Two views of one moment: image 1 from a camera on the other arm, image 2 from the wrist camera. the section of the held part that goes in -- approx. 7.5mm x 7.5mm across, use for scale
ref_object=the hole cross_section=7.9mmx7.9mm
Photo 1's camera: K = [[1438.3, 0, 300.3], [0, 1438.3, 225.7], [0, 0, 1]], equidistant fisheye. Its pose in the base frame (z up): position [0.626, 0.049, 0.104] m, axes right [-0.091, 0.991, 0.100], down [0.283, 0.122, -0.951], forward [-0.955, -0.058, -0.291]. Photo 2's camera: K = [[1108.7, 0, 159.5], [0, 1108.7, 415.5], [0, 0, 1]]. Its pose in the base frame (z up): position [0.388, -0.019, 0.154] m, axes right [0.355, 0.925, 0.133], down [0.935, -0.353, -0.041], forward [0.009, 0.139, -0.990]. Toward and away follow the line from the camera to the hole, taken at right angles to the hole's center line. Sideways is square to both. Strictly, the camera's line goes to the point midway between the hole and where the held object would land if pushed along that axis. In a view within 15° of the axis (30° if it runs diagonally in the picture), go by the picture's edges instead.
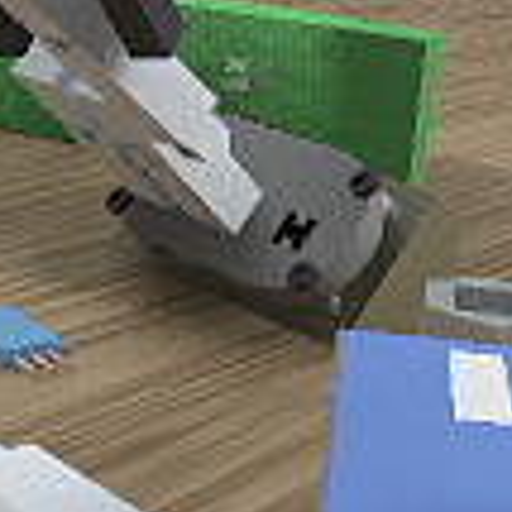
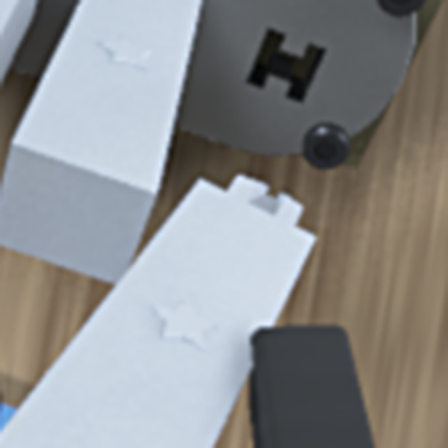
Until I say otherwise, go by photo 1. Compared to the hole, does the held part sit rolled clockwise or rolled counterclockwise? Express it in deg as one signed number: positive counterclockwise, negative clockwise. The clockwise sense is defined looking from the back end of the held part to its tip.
0
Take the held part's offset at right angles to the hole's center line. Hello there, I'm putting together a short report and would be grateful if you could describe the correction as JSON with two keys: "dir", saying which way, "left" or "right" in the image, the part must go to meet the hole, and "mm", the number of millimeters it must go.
{"dir": "right", "mm": 1}
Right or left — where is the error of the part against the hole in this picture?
Left
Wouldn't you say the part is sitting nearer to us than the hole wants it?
Yes
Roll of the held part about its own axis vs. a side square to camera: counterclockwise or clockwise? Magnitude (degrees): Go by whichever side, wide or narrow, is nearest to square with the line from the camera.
Hard to tell from this view: somewhere between 1° counterclockwise and 42° counterclockwise. A closer look or another angle would help.
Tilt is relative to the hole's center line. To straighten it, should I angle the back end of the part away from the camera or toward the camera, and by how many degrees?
Toward the camera, 13 degrees
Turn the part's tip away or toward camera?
away
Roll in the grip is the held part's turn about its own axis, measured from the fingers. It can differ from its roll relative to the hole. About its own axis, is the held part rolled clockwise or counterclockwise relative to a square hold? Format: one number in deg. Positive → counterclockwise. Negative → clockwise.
-20
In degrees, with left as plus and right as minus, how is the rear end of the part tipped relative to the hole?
+4°
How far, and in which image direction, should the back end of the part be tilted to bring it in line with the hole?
4° to the right
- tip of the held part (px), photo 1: (220, 157)
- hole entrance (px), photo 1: (294, 231)
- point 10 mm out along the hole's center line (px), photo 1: (270, 204)
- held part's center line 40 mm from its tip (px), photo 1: (75, 16)
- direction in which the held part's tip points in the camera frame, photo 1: [0.59, 0.58, 0.55]
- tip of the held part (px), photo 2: (268, 202)
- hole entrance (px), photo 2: (285, 66)
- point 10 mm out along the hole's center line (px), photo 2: (281, 104)
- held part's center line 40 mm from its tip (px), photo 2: (135, 416)
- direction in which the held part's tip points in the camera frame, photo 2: [0.35, -0.58, 0.73]
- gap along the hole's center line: 29 mm
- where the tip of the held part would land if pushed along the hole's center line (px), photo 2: (283, 79)
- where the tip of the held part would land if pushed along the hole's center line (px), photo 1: (290, 239)
